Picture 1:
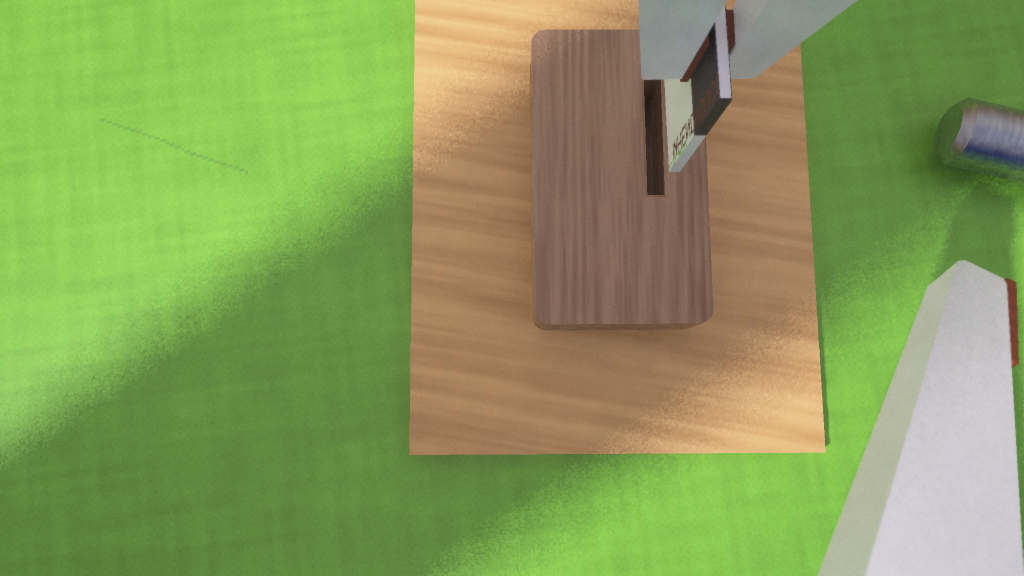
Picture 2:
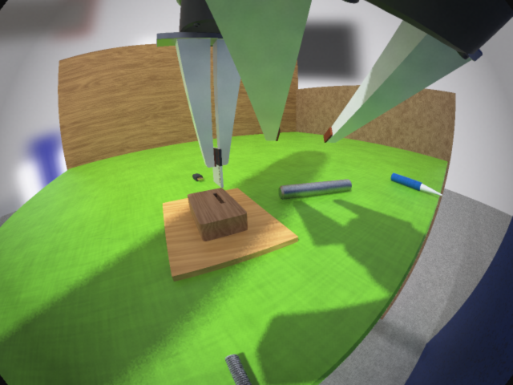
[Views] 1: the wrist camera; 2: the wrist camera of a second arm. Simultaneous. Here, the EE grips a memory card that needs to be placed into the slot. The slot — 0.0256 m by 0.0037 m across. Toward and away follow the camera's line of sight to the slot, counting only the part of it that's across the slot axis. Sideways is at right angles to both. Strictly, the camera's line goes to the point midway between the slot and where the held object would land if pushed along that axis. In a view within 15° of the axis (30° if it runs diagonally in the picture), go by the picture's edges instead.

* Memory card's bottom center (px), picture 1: [671, 114]
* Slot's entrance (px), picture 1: [654, 135]
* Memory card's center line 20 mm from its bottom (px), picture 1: [699, 64]
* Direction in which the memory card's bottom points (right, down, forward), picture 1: [-0.04, 0.20, 0.98]
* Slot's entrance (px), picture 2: [218, 197]
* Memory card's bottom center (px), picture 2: [218, 184]
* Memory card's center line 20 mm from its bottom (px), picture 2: [216, 161]
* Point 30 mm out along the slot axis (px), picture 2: [215, 165]
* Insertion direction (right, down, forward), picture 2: [0.03, 0.93, 0.37]
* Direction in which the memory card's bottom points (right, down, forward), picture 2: [0.02, 0.95, 0.31]
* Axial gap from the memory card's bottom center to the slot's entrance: 12.5 mm
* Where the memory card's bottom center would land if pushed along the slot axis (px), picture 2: [219, 197]
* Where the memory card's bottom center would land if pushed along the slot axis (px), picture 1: [659, 135]

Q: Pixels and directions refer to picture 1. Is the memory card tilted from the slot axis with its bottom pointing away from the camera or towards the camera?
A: Towards

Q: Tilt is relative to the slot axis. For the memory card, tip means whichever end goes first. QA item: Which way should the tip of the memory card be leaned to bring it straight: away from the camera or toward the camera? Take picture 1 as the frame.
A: The tip should be leaned 4° away from the camera.

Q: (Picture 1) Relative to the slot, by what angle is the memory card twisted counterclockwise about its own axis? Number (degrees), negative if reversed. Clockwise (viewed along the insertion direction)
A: 0

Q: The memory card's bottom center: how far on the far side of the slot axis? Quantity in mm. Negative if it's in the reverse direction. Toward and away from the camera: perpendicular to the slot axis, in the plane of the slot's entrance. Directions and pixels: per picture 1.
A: 0.5

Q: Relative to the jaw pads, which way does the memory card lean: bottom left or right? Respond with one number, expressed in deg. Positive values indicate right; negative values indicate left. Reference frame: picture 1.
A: -2

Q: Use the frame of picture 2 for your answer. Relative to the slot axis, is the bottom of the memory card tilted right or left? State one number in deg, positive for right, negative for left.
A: -1
